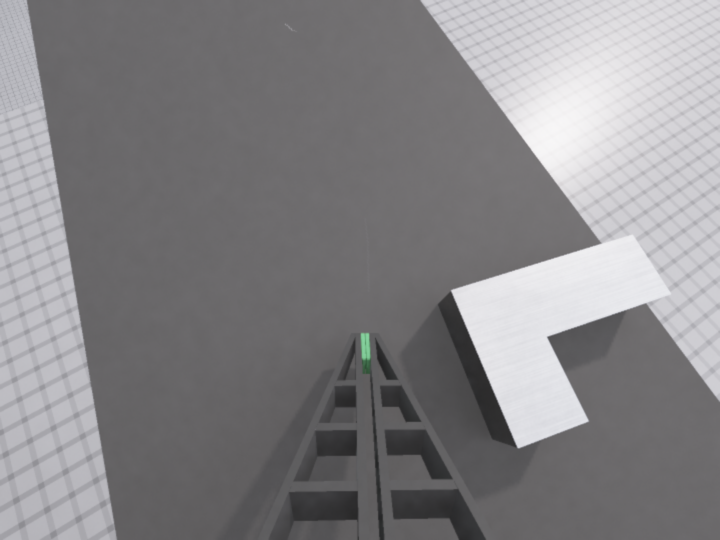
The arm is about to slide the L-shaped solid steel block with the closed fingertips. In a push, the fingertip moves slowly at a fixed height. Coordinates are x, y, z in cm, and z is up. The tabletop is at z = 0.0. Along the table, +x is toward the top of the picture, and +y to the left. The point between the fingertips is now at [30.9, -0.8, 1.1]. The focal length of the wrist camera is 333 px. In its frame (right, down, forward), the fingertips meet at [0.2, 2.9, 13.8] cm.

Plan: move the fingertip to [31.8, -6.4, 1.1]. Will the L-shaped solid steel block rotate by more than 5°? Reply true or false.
false

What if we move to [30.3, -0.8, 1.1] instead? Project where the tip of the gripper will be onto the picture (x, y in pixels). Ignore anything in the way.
[364, 355]
